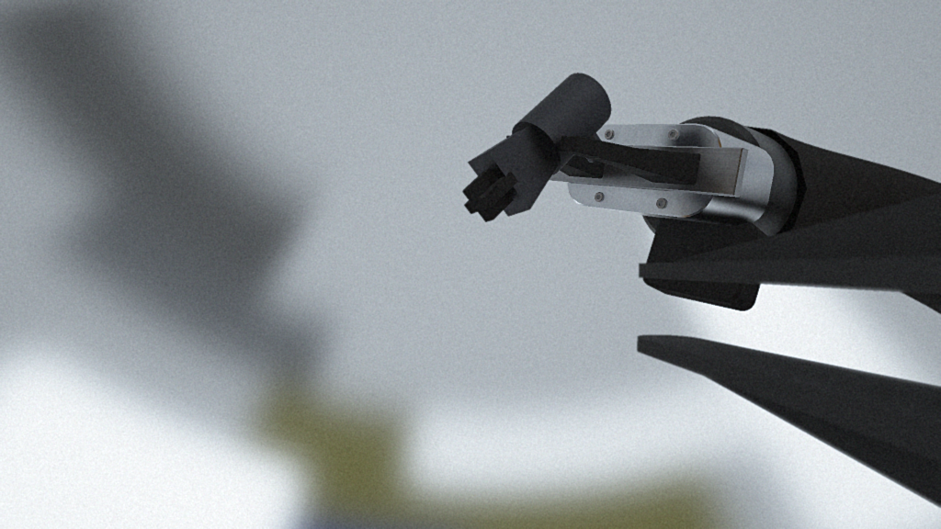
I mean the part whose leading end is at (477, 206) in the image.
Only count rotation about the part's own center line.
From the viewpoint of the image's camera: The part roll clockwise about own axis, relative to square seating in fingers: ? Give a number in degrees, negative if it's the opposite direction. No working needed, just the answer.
-20

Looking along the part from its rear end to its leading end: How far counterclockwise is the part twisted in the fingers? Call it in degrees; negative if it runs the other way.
-20

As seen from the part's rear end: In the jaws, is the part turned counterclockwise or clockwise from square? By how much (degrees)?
clockwise, 20°
